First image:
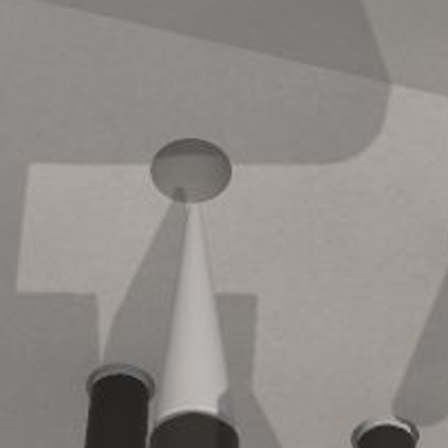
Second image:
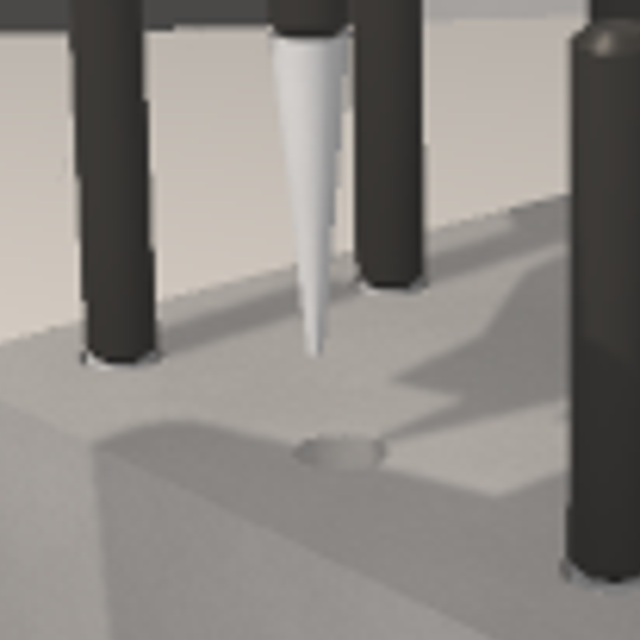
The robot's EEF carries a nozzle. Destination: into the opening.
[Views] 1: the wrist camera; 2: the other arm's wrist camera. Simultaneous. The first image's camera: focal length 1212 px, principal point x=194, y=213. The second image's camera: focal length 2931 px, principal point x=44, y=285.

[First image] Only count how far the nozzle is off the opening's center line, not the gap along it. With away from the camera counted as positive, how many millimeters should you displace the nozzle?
2.6 mm
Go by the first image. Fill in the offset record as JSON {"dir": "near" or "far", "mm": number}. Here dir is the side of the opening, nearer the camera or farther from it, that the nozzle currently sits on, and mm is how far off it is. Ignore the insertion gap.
{"dir": "near", "mm": 2.6}
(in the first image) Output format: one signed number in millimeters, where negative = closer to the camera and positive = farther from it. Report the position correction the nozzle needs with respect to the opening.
2.6
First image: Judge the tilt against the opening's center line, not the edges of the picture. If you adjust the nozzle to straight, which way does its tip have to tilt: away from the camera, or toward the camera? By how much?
Away from the camera, 1.7 degrees
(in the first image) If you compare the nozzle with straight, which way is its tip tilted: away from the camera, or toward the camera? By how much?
Toward the camera, 1.7 degrees
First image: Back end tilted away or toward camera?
away
